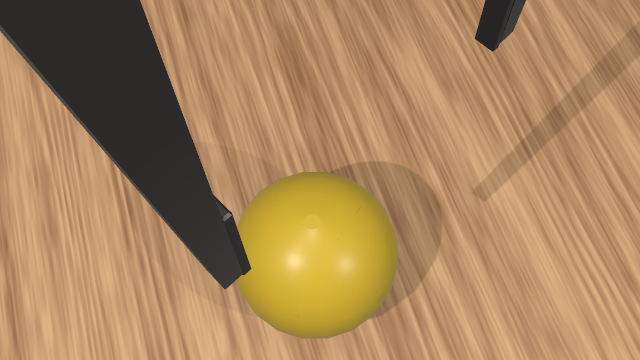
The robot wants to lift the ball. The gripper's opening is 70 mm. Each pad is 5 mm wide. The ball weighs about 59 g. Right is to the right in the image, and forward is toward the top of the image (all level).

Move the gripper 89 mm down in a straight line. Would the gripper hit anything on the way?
No
